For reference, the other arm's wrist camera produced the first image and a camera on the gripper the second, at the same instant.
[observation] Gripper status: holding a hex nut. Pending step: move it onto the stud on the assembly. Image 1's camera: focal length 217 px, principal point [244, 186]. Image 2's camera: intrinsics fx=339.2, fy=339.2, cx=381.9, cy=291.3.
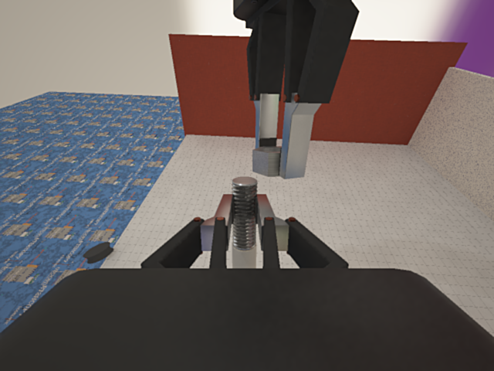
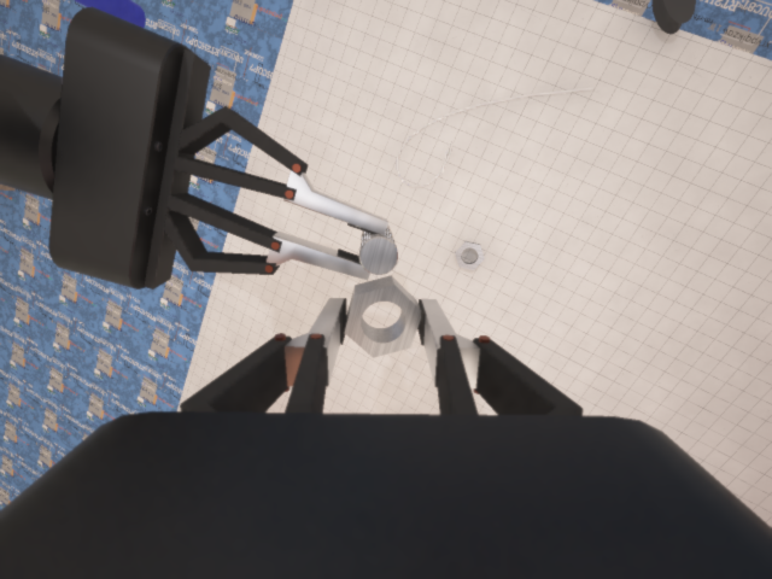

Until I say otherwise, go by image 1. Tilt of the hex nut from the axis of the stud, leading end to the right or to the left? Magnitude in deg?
1° right
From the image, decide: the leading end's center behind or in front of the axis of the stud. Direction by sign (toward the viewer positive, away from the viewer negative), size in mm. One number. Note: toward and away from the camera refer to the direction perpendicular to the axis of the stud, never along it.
-14.2
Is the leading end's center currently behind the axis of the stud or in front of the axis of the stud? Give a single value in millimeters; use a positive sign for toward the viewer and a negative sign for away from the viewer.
-14.2
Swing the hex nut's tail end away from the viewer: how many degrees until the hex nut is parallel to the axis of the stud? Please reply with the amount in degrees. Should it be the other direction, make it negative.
-2
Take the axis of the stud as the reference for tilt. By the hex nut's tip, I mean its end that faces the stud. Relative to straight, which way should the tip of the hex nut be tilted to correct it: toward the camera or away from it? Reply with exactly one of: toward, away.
away
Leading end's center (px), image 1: [275, 171]
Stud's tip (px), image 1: [244, 180]
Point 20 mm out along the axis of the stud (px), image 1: [244, 158]
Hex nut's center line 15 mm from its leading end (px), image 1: [276, 155]
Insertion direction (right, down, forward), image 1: [-0.01, 0.94, 0.35]
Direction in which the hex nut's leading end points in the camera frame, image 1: [0.01, 0.95, 0.32]
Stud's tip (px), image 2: [378, 256]
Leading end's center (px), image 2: [381, 309]
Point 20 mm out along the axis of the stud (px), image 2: [379, 263]
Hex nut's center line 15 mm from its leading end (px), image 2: [382, 318]
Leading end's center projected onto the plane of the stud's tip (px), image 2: [380, 306]
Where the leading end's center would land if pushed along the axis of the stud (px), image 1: [275, 176]
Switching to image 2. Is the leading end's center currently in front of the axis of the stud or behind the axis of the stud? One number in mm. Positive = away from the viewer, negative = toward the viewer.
31.6
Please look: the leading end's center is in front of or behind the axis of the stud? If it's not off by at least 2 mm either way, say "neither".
Behind
